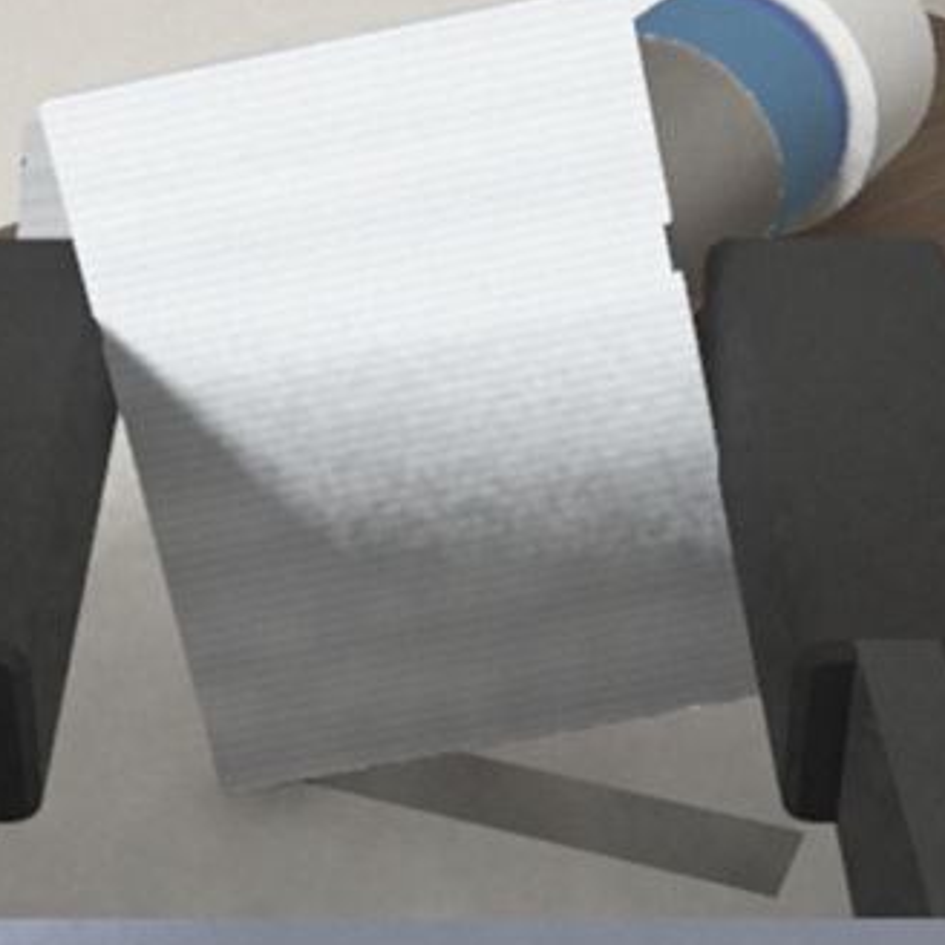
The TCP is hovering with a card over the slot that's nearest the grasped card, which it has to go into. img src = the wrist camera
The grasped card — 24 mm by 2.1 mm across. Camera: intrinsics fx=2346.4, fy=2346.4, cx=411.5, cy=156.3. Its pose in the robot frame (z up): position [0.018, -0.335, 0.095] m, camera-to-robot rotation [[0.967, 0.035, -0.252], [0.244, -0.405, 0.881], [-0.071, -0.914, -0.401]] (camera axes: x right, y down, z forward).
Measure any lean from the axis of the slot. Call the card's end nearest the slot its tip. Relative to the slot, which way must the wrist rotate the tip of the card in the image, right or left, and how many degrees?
Left, 8 degrees
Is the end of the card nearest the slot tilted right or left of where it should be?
right
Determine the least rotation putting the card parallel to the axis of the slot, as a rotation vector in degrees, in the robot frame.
[6, 10, 0]
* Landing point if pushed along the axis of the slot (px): (493, 772)
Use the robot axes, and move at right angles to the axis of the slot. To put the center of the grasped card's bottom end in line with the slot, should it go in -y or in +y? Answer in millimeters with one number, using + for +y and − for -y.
-1.4
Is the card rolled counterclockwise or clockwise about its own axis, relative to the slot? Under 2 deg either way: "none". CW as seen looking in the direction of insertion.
Counterclockwise
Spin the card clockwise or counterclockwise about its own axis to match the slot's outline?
Clockwise
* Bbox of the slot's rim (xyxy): [213, 704, 806, 898]
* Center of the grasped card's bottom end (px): (491, 736)
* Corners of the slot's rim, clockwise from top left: (258, 704), (806, 832), (776, 898), (213, 759)
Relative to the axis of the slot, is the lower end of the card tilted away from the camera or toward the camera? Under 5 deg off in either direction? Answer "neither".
Toward
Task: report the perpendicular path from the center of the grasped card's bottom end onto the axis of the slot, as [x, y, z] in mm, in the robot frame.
[0.6, -1.4, 0.0]
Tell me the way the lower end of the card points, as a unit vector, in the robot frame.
[0.17, -0.10, -0.98]
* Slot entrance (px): (499, 794)
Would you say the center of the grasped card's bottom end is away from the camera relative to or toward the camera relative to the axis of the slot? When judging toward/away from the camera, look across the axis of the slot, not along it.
Away
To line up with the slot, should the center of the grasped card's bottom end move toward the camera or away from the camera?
Toward
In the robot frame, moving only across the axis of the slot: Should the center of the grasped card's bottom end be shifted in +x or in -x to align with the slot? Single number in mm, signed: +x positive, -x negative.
0.6
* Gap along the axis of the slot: 2.0 mm
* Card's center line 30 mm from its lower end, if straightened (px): (446, 104)
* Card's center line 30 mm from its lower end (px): (340, 85)
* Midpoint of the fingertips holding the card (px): (411, 311)
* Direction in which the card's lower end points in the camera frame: [0.21, 0.94, 0.26]
